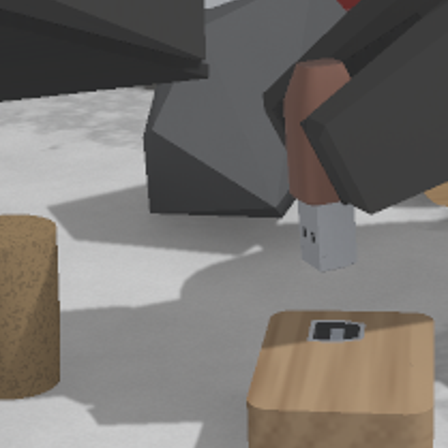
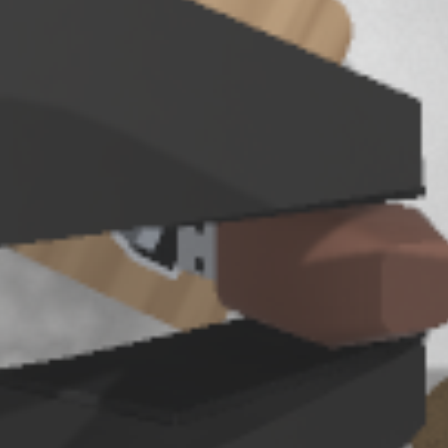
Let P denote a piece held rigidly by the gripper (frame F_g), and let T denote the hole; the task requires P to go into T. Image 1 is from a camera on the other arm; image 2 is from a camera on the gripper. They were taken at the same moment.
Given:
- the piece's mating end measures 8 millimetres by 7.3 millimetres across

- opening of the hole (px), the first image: (336, 331)
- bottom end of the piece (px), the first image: (330, 262)
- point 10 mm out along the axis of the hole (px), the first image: (336, 277)
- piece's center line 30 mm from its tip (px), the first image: (320, 90)
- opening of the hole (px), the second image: (158, 221)
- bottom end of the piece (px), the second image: (209, 236)
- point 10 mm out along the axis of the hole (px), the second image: (193, 228)
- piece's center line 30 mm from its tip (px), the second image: (383, 278)
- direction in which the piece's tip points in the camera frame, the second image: [-0.54, -0.01, 0.84]
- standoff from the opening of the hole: 13 mm
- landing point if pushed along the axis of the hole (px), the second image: (165, 227)
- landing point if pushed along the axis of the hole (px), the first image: (331, 330)

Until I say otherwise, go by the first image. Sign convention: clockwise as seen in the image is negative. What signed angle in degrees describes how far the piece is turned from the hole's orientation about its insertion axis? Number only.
28

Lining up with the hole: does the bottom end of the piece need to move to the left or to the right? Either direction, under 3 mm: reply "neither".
neither

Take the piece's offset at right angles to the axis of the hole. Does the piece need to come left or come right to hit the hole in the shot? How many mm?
Right, 1 mm

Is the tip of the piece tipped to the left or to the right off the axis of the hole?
right

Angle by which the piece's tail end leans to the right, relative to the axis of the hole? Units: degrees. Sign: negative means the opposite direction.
-2

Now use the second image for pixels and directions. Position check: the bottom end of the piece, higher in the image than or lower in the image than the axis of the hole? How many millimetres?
0 mm

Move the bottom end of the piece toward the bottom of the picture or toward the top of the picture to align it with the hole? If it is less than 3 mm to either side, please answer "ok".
ok
